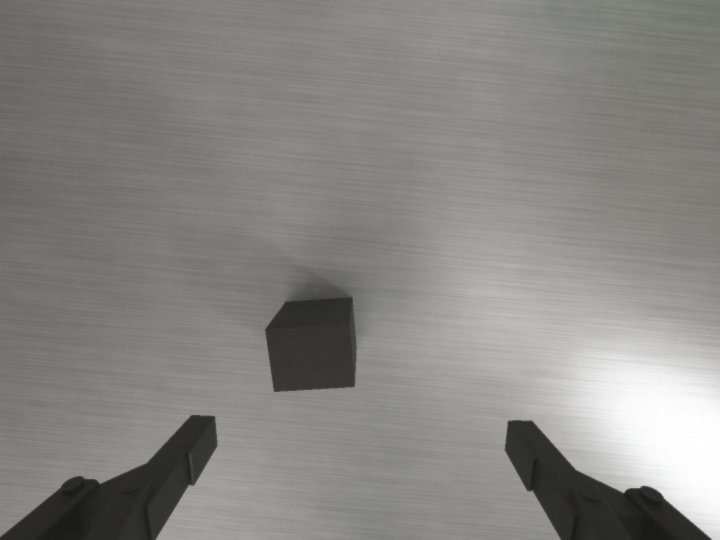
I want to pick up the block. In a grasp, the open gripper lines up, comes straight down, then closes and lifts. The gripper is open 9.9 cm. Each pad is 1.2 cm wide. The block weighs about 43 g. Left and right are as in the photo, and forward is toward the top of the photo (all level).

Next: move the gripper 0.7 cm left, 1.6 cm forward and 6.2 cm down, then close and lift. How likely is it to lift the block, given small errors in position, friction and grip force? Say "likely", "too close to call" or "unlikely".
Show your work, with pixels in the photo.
Open fingertips: [251, 320] and [445, 323]
Their height above the table: 1.8 cm
Way in: clear.
The fingers overlap it by 2.2 cm from their tips.
Width at the pads: 3.8 cm
Once gripped, the pads press on it head-on.
Weight: about 43 g
Center of mass: [316, 340], 1.1 cm horizontally from the middle of where it's gripped
The pads can hold that.
Answer: likely
